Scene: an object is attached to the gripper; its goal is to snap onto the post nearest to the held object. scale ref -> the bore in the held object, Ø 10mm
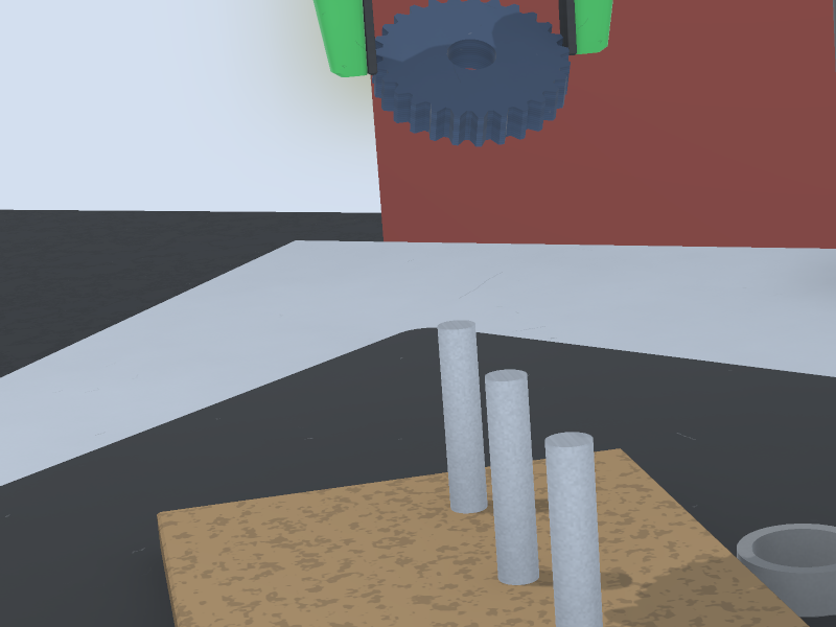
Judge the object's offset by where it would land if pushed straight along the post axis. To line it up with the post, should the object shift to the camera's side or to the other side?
the camera's side
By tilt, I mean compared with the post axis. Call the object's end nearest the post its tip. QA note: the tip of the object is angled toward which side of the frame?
Left
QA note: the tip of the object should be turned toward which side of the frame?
Right
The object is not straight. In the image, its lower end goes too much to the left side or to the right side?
left
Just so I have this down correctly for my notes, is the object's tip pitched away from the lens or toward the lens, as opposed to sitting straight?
Away
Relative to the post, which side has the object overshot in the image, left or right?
Left
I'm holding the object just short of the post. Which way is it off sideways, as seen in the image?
Left.
